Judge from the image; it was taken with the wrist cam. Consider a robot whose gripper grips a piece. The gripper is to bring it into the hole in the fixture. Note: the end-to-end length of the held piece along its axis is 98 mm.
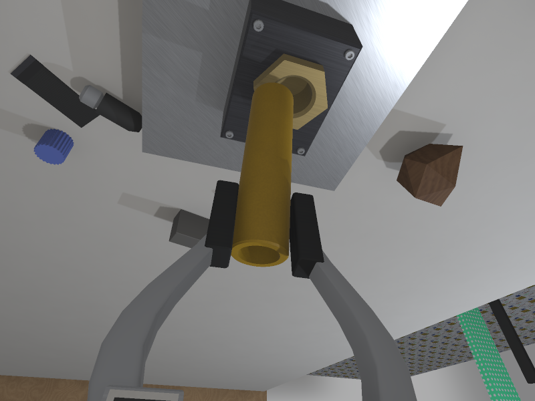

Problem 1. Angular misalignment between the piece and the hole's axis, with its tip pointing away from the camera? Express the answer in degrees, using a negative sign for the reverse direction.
-4
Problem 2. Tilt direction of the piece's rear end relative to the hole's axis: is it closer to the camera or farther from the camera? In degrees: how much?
4° farther
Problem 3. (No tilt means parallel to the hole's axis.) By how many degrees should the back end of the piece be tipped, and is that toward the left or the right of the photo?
5°, toward the right.
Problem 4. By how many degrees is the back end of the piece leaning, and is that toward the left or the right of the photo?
5°, toward the left.
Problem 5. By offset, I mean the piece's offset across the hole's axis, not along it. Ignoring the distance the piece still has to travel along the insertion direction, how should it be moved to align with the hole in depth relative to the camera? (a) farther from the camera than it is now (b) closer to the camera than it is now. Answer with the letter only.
a
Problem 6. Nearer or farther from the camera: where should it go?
farther
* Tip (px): (272,100)
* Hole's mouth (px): (291,98)
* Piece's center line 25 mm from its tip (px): (270,130)
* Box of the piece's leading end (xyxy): [252, 82, 293, 117]
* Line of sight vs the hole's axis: 32°
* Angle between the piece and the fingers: 14°
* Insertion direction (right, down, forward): [-0.02, -0.76, 0.64]
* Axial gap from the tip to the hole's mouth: 3.8 mm
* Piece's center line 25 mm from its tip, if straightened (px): (274,127)
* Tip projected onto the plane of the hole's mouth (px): (272,97)
